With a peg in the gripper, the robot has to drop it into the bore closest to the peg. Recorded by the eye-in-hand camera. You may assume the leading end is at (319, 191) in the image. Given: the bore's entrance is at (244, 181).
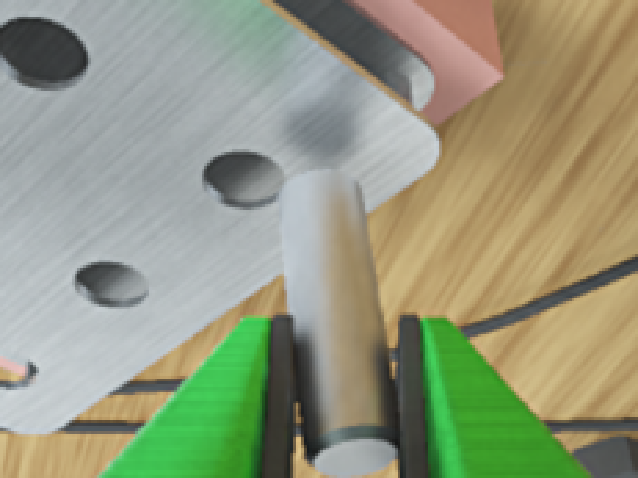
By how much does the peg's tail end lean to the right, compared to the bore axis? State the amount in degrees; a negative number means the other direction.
+7.5
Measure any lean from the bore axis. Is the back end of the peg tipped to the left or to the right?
right
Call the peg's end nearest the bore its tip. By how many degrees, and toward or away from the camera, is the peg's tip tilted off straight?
2.9 degrees, toward the camera.
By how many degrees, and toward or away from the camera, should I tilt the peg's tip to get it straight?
2.9 degrees, away from the camera.
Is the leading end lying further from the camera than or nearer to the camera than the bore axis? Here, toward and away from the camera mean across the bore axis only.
Nearer
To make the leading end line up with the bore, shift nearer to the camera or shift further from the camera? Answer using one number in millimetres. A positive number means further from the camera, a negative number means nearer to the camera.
+4.0
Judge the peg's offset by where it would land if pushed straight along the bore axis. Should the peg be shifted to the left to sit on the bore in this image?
Yes
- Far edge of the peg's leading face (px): (316, 212)
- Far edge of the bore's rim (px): (243, 209)
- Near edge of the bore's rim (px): (245, 150)
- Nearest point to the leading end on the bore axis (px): (241, 208)
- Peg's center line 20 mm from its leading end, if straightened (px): (314, 329)
